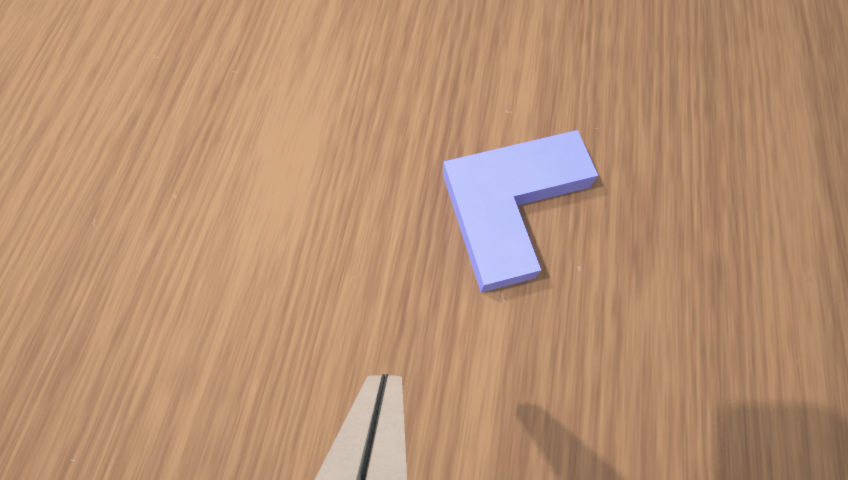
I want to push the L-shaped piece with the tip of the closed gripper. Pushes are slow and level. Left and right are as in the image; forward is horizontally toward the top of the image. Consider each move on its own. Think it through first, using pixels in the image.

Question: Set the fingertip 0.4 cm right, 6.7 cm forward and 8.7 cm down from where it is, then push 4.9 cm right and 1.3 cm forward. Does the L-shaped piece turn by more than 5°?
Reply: Center of mass: (511, 198)
Path: (411, 250) to (513, 224)
Looking along the push, its line passes 1.4 cm right of the center of mass.
Pushing on the right turns it counterclockwise.
Answer: Yes

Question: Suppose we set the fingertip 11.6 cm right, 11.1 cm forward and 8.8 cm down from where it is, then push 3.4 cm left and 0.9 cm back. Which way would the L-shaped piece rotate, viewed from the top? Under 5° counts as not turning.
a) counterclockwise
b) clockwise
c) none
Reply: Center of mass: (511, 198)
Path: (633, 168) to (568, 184)
Looking along the push, its line passes 0.1 cm left of the center of mass.
That leaves almost no lever to turn it.
Answer: c

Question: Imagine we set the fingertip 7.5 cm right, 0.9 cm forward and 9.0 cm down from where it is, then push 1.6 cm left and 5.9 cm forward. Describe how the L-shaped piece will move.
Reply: Center of mass: (511, 198)
Path: (575, 379) to (528, 252)
Looking along the push, its line passes 0.1 cm left of the center of mass.
That leaves almost no lever to turn it.
Answer: It slides along with almost no turn.

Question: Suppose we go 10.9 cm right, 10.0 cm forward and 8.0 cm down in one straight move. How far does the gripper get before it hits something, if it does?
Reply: Path of the gripper's tip: (385, 382) to (630, 182)
Height above the table: 9.5 cm to 1.5 cm
Nothing is in the way.
Answer: All the way
